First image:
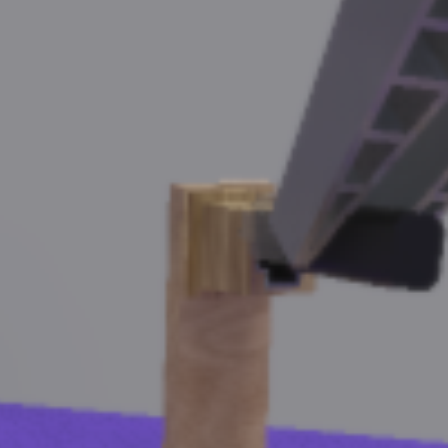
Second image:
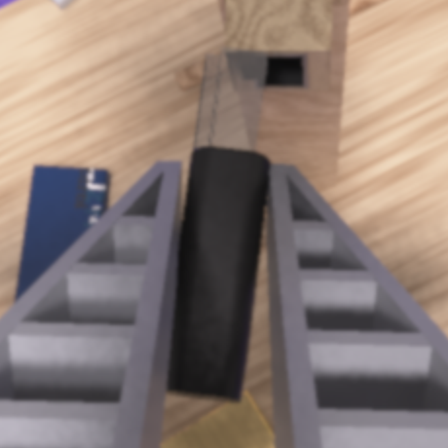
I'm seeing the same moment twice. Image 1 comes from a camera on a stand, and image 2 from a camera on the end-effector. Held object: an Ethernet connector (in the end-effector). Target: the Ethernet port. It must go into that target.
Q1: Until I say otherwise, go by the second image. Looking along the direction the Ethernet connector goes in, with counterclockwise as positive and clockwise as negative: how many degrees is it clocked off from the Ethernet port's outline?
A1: -6°
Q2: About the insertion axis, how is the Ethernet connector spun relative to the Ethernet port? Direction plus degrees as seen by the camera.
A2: CW 6°
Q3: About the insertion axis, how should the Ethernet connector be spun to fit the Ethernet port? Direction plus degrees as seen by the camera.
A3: CCW 6°
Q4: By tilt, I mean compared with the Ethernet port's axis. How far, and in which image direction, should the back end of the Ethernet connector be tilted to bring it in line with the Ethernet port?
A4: 6° to the right
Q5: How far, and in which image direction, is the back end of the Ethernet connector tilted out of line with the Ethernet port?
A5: 6° to the left
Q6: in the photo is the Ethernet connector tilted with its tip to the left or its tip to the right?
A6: right
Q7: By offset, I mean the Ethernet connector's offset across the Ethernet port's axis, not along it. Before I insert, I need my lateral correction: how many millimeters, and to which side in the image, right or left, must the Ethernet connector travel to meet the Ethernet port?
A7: 5.4 mm, right
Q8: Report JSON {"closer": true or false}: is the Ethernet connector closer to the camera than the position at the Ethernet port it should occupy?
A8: {"closer": true}
